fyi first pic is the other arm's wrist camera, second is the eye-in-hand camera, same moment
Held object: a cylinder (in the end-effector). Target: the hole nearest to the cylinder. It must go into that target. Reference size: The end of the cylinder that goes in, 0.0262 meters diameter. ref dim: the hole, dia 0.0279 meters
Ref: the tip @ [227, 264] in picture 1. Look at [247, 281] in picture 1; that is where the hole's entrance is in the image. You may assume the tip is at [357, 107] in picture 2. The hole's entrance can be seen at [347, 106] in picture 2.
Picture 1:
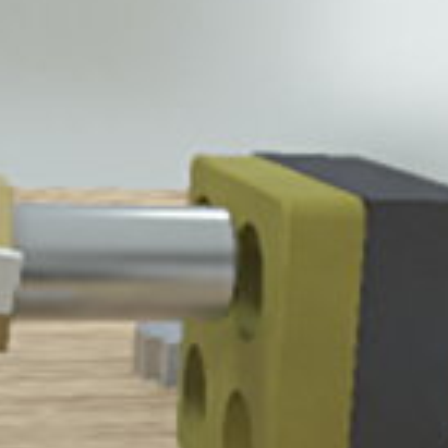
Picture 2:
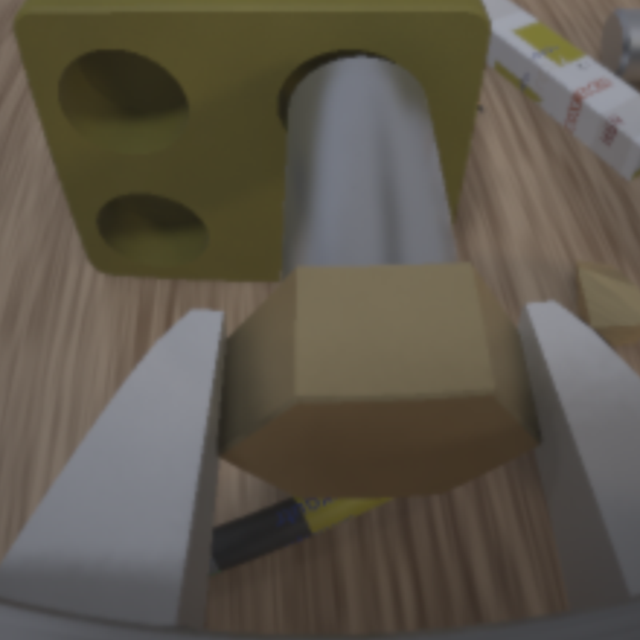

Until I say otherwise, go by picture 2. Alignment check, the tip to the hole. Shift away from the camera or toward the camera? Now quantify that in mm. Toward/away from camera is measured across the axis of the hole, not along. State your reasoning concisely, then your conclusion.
Picture 2: tip at [357, 107], hole at [347, 106]
Picture 1: tip at [227, 264], hole at [247, 281]
Let g be the gap along the axis, d the offset away from picture 2's camera, and s the offset to the right in picture 2
s ≈ 2.0 mm
In picture 2 it looks 0.2 mm out along the axis: 0.64 g + 0.77 d - 0.01 s = 0.2
In picture 1 it looks 4.4 mm out along the axis: 0.96 g + 0.03 d - 0.26 s = 4.4
Solving: g = 5.3 mm, d = -4.1 mm
Answer: 4.1 mm away
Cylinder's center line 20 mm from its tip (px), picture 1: [141, 263]
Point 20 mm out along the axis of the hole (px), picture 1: [162, 281]
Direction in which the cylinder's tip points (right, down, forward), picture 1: [0.97, 0.01, 0.25]
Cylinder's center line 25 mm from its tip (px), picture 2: [365, 206]
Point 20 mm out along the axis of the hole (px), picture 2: [351, 179]
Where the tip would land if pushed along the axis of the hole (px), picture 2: [356, 90]
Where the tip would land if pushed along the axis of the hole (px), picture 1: [250, 264]
